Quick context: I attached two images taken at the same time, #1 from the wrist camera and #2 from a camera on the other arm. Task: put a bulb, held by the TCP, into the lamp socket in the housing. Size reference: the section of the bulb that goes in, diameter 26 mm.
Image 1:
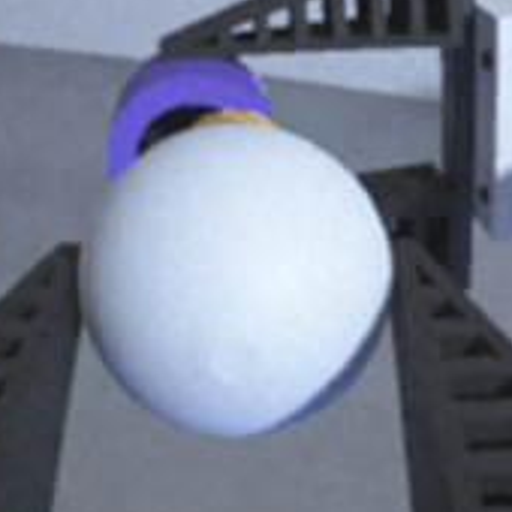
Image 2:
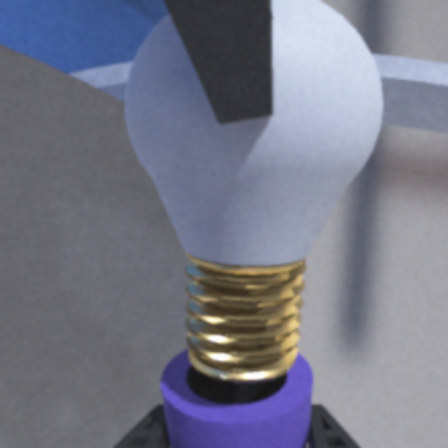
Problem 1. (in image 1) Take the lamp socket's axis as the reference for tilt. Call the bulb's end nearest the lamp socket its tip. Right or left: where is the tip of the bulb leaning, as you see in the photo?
right

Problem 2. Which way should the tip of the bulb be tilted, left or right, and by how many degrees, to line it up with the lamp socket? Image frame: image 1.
Left, 2.9 degrees

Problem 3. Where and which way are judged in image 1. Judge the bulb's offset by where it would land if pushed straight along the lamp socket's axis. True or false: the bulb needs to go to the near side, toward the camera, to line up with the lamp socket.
False

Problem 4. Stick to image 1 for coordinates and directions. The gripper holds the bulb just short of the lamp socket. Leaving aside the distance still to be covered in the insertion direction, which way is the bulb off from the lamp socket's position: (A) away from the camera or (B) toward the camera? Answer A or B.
B

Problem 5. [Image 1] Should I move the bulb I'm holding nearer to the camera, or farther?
I should move it farther.

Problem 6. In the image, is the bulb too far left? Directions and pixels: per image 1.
No

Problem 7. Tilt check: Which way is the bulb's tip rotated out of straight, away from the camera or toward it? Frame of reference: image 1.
The tip is rotated 3.1° away from the camera.

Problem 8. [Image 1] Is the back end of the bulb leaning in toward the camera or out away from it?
toward

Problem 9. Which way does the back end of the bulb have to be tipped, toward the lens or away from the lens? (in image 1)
Away from the lens
